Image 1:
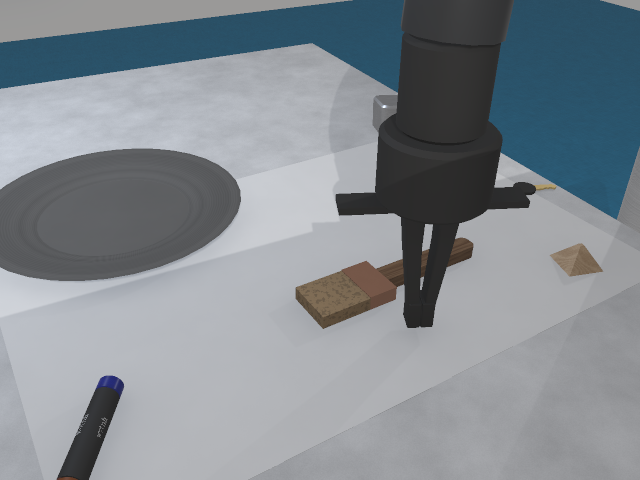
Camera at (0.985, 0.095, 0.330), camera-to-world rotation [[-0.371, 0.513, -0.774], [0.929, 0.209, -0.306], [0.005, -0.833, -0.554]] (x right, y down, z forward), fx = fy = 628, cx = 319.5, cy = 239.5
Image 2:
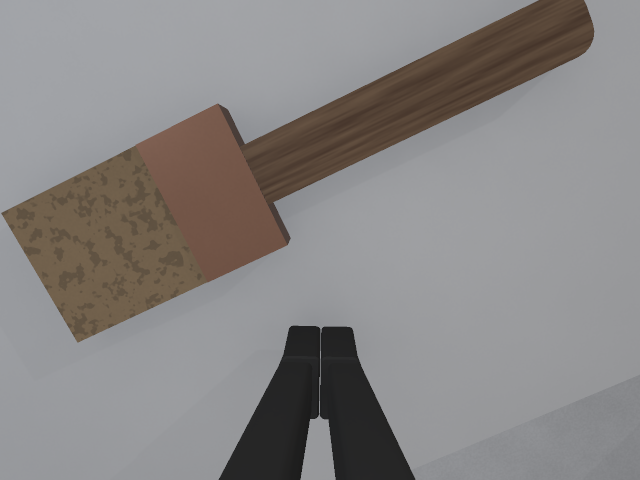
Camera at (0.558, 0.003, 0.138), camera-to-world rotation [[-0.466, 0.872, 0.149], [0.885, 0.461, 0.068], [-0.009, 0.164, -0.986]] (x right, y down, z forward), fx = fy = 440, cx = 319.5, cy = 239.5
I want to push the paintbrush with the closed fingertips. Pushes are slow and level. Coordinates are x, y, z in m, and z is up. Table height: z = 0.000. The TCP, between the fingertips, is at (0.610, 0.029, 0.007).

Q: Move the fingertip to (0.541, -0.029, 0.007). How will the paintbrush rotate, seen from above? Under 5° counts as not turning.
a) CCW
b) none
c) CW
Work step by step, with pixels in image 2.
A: The push goes from (320, 352) to (252, 57).
In image 2, it goes mostly up.
The center of mass is at (253, 177).
The push's line passes right of the center of mass.
Pushing up, right of the center of mass, turns it counterclockwise.
Answer: a

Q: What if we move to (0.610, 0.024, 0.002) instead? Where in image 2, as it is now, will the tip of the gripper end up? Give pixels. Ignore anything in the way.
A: (306, 339)

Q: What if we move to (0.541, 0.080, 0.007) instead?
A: (580, 235)

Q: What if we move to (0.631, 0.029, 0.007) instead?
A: (290, 406)

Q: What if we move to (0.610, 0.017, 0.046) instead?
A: (270, 401)
